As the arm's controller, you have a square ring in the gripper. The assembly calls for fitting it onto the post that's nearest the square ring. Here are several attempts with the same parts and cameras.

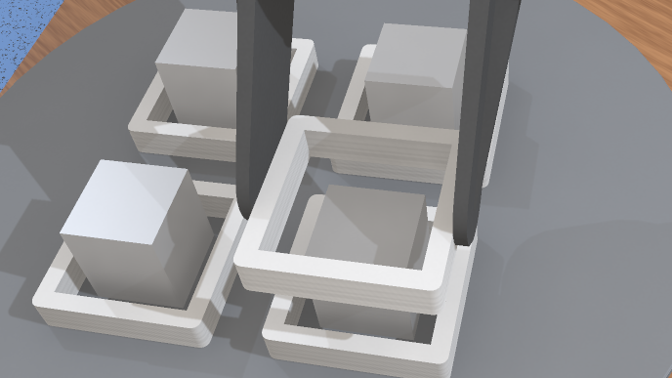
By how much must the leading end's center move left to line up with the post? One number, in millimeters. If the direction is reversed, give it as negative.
0

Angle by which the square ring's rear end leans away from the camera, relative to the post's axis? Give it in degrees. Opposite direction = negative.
0

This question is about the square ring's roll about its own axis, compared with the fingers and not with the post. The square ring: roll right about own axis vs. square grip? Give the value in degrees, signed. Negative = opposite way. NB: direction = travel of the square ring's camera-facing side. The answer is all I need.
0

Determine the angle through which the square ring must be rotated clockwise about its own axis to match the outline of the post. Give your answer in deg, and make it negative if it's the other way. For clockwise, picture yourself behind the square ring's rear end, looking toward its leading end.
0

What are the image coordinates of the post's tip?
[365, 228]

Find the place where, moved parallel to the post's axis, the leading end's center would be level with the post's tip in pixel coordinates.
[365, 228]

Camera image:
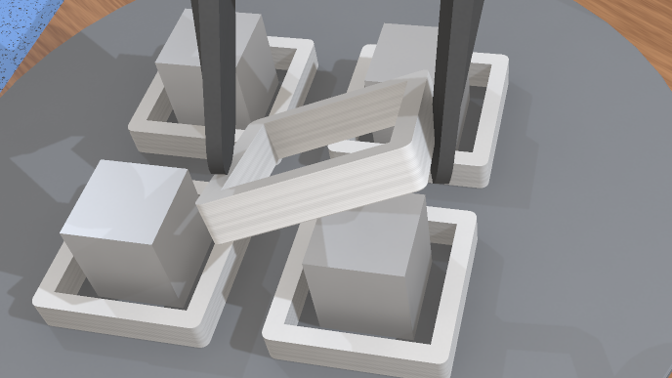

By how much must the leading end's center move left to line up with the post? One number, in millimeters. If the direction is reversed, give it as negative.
-4

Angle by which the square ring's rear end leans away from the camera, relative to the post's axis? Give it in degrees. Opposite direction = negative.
27

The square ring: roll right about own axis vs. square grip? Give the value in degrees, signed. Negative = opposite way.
-9

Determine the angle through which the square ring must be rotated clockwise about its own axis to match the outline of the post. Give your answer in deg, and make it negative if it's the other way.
11

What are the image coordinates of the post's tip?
[365, 228]

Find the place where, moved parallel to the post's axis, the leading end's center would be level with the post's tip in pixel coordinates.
[348, 229]
